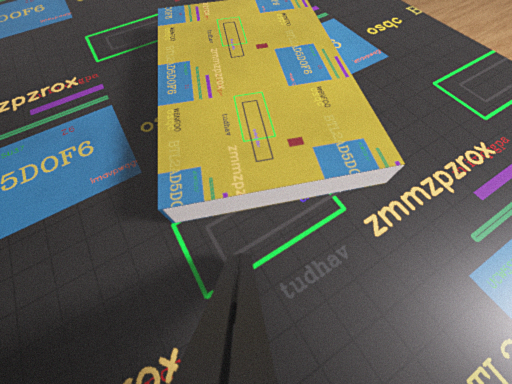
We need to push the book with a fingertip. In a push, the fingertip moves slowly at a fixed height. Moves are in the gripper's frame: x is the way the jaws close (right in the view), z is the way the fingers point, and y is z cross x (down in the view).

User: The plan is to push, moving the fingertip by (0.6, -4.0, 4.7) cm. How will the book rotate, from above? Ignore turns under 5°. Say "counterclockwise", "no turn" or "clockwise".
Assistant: no turn
